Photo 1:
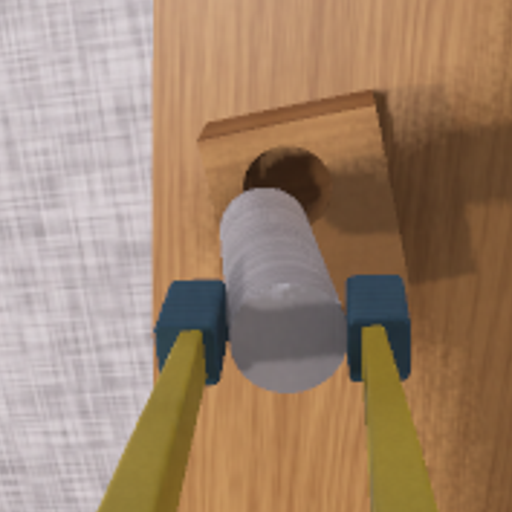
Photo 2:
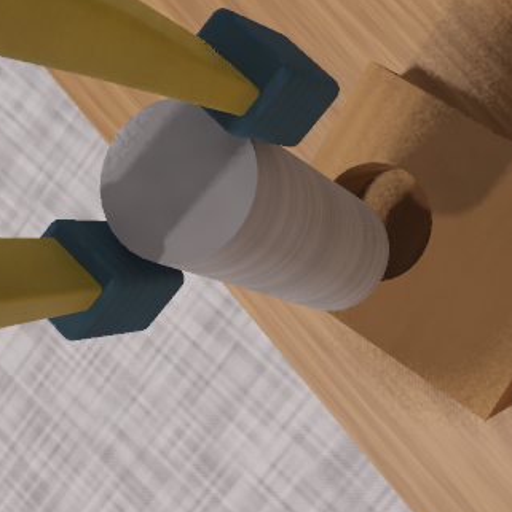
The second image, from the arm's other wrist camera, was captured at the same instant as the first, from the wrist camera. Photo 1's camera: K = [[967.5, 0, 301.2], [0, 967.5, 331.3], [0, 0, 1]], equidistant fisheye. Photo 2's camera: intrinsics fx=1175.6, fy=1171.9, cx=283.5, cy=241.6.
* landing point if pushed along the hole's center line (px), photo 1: (269, 201)
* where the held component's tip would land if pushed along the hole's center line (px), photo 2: (369, 252)

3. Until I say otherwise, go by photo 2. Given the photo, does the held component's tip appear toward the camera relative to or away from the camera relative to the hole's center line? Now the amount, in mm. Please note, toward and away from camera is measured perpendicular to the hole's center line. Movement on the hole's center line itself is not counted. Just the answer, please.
away, 0.6 mm
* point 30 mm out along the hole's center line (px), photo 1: (282, 227)
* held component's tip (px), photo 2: (330, 251)

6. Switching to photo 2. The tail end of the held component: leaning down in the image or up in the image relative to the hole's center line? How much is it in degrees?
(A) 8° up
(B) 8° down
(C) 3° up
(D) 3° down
A
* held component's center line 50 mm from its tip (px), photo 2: (227, 203)
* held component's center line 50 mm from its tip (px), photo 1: (281, 304)

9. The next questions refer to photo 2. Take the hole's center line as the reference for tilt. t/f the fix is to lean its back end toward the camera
false
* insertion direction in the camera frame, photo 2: [0.37, 0.01, 0.93]
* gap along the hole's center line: 22.5 mm
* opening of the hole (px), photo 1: (287, 188)
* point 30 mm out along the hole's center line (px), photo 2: (320, 217)
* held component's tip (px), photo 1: (264, 230)
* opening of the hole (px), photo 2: (373, 222)

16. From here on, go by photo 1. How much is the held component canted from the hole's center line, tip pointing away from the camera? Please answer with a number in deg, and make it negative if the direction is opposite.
4
